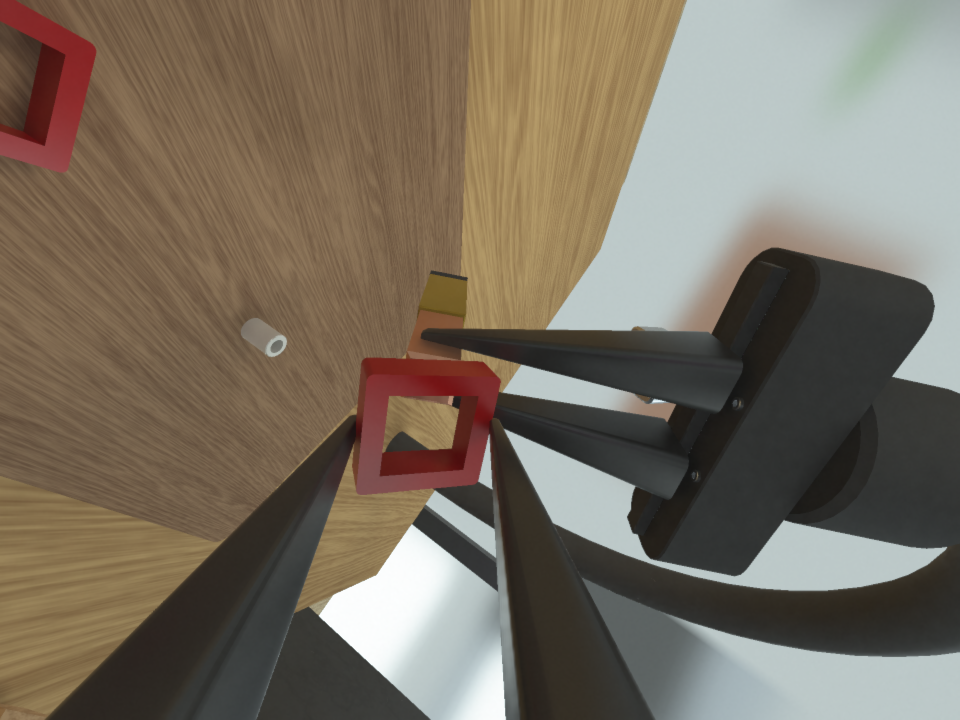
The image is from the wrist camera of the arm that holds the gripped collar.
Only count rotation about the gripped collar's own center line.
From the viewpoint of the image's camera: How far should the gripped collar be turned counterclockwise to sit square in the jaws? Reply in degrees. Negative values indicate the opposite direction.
9.1

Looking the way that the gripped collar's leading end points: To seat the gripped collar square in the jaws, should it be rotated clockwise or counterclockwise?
counterclockwise

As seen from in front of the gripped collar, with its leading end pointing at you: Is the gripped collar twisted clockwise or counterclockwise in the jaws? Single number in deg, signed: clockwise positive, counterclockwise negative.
-9.1

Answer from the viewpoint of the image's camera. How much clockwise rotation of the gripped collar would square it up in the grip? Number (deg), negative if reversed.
-9.1
